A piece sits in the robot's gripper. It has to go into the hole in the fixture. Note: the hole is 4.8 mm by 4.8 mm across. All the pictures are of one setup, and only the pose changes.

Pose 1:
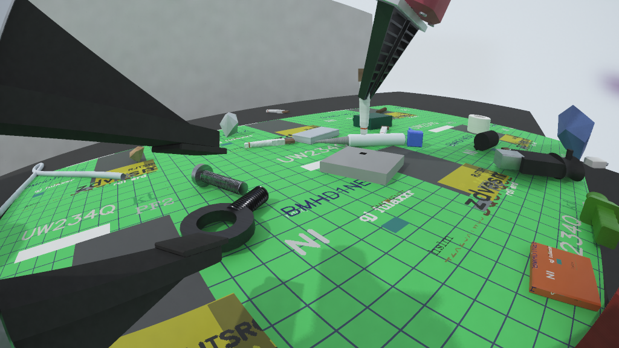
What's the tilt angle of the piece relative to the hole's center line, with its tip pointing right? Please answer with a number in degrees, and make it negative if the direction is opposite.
0
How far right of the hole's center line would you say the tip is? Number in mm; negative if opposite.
0.0
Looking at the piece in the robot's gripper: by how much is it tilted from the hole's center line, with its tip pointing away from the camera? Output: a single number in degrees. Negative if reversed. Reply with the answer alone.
0
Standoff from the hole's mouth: 15.0 mm

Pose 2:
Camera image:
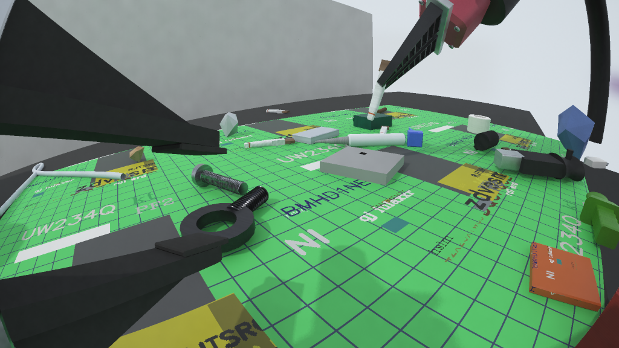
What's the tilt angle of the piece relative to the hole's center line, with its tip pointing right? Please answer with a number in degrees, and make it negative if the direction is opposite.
-16
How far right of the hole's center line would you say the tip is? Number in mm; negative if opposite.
4.2
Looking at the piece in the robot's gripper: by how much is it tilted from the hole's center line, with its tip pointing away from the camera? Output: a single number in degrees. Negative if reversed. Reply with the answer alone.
-14
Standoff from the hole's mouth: 25.3 mm

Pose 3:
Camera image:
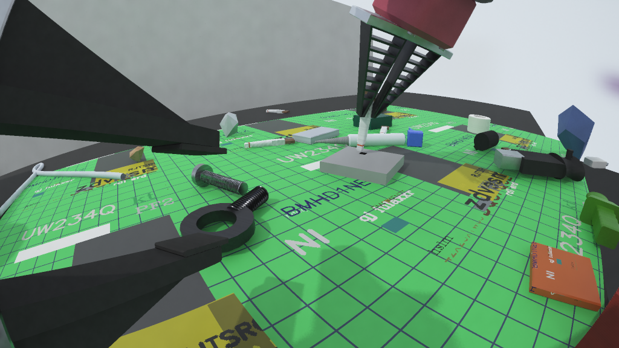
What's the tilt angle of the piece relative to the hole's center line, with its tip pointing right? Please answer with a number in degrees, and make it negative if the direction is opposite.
-8
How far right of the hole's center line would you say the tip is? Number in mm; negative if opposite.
-2.8
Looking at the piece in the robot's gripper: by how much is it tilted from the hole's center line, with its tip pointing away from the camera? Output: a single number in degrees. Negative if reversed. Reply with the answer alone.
-3
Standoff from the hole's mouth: 1.7 mm

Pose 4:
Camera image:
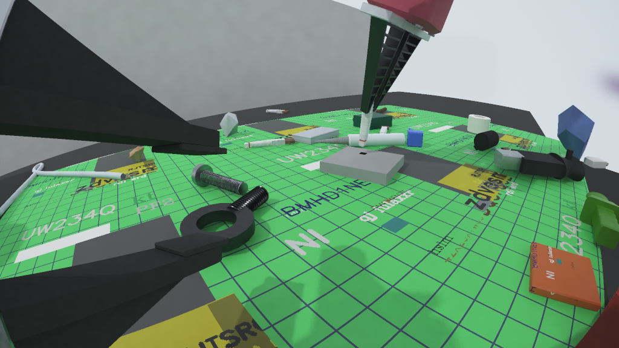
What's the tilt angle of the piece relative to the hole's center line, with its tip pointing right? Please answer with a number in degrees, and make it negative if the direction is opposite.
-7
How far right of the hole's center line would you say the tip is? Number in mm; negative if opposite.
-1.1
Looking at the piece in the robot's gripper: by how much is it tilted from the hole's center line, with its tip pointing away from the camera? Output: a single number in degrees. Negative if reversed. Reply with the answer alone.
2
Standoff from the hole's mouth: 5.3 mm

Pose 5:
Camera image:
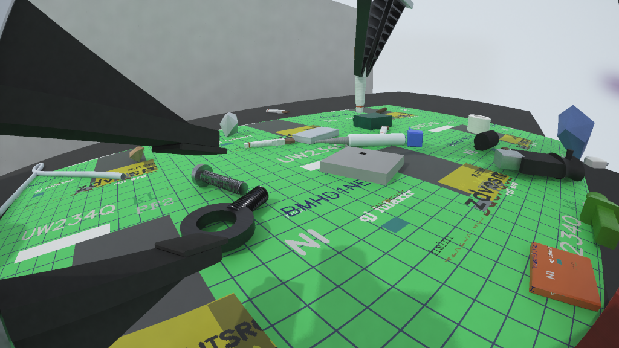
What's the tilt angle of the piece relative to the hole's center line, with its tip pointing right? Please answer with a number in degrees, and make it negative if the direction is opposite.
-1
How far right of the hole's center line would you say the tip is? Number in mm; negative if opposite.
-3.6
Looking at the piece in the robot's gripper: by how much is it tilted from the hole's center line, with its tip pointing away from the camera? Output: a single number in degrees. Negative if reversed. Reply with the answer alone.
-1
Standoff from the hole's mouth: 31.1 mm
